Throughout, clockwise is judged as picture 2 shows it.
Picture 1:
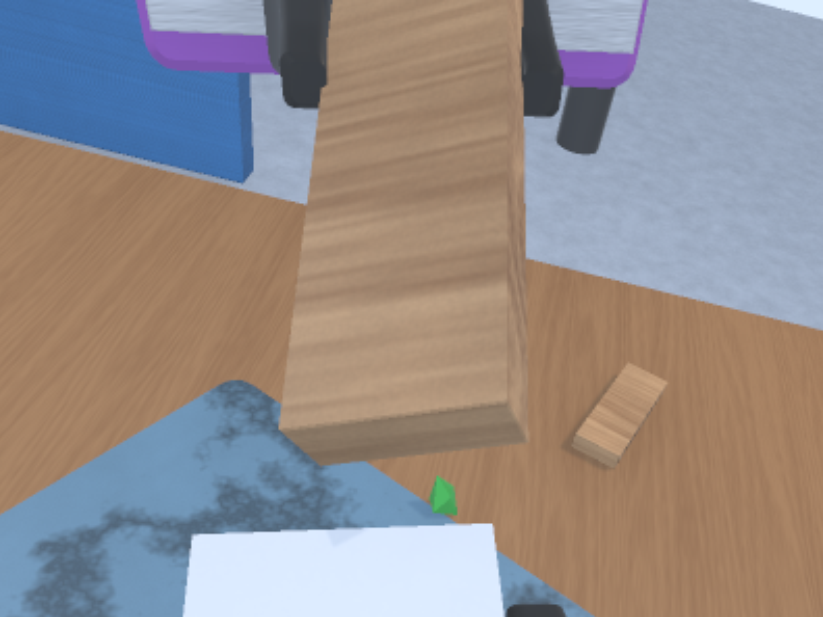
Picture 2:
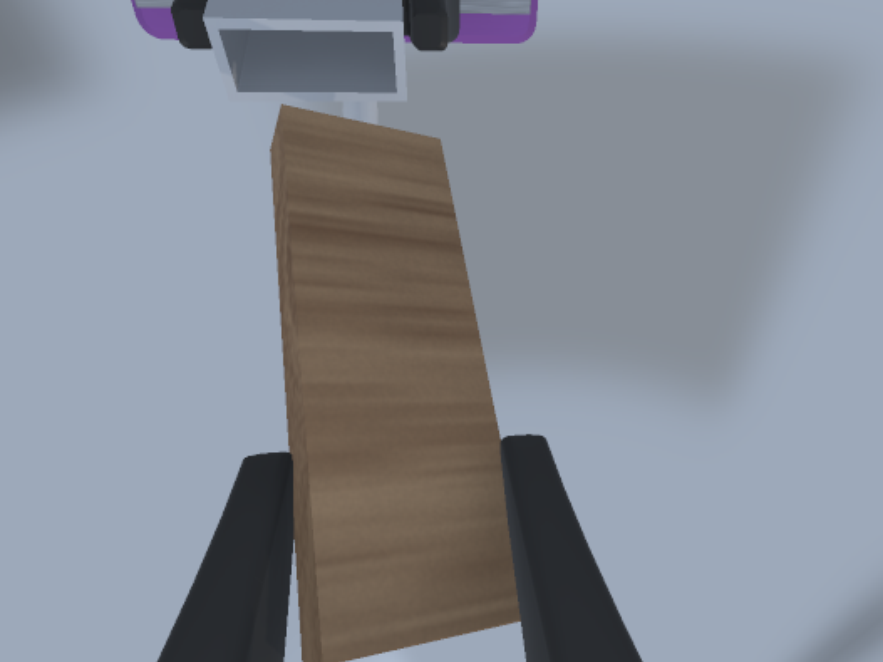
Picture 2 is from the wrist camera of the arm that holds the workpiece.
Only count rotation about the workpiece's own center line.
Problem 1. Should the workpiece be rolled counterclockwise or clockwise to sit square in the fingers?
counterclockwise
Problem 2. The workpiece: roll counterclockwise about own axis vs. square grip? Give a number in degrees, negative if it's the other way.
-22
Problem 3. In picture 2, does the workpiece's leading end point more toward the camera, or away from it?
away
